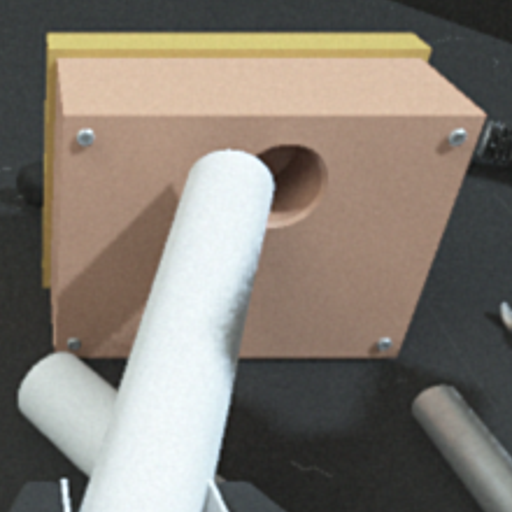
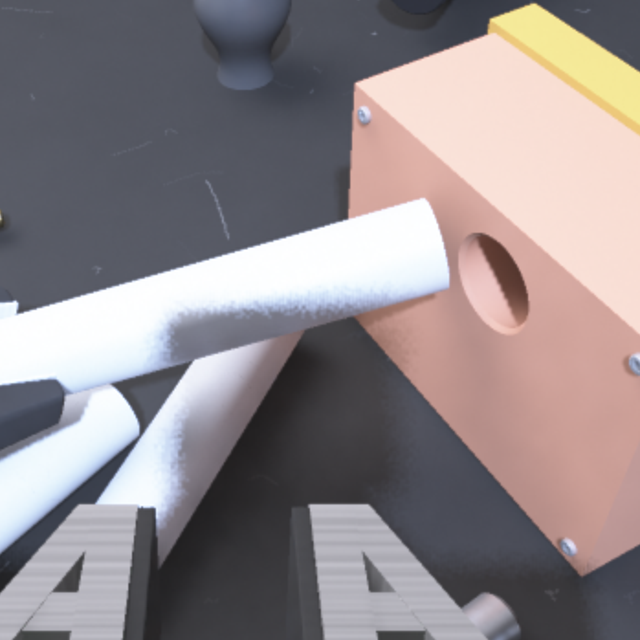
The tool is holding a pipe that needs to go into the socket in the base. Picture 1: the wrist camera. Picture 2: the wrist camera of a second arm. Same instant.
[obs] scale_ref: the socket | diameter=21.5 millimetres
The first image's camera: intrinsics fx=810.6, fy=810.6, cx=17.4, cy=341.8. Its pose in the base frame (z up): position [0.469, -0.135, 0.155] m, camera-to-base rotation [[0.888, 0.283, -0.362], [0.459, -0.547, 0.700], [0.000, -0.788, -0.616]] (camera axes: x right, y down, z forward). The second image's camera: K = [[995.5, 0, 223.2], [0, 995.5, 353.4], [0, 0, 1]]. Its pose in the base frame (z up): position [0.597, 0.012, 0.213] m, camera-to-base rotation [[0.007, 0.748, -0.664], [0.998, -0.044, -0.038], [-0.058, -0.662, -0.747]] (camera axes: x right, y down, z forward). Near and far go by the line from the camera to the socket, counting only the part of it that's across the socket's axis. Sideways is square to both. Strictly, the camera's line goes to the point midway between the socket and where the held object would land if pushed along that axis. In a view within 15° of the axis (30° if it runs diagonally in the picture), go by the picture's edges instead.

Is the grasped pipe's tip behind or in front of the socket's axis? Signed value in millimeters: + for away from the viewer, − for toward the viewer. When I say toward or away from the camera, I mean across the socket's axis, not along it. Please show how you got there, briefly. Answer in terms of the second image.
The second image: tip at (434, 244), socket at (492, 284)
The first image: tip at (229, 186), socket at (280, 187)
Let g be the gap along the axis, d the offset away from the second image's camera, and s the offset downward in the second image
s ≈ -13.1 mm
In the second image it looks 7.5 mm out along the axis: 0.86 g + 0.52 d + 0.02 s = 7.5
In the first image it looks -10.4 mm across the axis (right is positive): -0.96 d + 0.29 s = -10.4
Solving: g = 4.9 mm, d = 6.9 mm
Final answer: 6.9

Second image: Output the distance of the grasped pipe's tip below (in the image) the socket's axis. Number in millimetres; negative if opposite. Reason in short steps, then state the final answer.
Tip at (434, 244), socket at (492, 284)
Gap along the axis ≈ 4.9 mm
Pushed straight in, it lands at (453, 236)
Its miss has a component of 59.4 px toward the top of the picture
Scale that way ≈ 4.54 px/mm
Offset = 59.4 / 4.54 = 13.1 mm
Final answer: -13.1

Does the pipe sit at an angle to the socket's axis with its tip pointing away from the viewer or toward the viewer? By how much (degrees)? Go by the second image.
20° toward

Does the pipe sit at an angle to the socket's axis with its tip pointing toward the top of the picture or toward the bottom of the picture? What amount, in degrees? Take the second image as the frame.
8° down
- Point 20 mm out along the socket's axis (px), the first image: (302, 226)
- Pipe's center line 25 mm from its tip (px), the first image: (212, 251)
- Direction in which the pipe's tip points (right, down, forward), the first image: [0.32, -0.71, 0.62]
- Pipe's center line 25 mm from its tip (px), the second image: (326, 274)
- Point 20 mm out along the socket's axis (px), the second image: (415, 318)
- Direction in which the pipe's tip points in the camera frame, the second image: [0.96, -0.27, -0.08]
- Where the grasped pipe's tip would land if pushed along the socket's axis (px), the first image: (225, 177)
